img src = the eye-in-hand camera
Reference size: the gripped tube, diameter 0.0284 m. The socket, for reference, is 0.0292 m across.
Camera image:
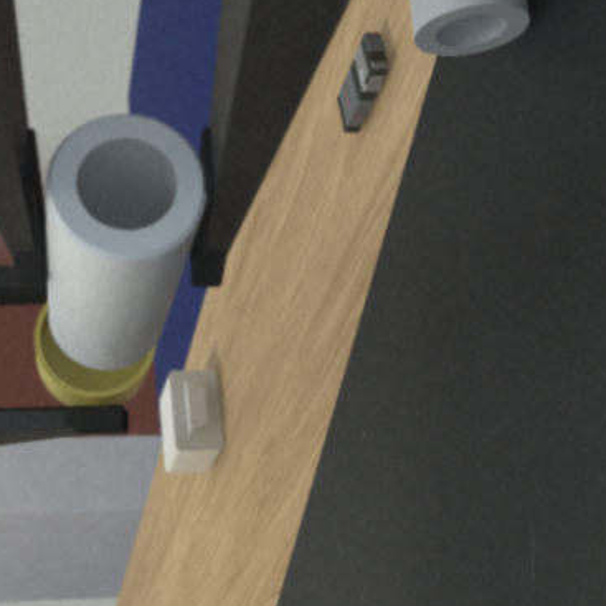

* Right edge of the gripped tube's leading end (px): (163, 314)
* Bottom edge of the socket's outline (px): (95, 391)
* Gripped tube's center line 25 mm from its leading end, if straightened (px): (110, 285)
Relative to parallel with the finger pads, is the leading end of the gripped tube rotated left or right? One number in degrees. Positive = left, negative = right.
4
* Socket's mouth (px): (95, 337)
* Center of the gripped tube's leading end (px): (106, 314)
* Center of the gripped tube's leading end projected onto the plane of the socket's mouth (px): (103, 332)
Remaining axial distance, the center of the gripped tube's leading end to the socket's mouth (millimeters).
Hard to tell when looking along the axis: probably 5 to 33 mm. A look from the side would help.
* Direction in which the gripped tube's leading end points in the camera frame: [-0.04, 0.33, 0.94]
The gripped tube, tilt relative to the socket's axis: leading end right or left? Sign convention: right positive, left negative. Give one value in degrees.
0
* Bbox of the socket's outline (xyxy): [40, 284, 150, 391]
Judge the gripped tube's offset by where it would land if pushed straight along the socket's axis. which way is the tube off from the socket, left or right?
right
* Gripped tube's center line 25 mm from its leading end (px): (111, 279)
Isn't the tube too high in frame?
Yes
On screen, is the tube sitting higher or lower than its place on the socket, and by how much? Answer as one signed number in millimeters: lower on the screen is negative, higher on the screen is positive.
+1.2 mm
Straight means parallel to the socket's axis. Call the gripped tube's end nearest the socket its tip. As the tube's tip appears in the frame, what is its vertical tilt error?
Tip tilted down
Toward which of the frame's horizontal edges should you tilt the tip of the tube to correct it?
Toward the top edge
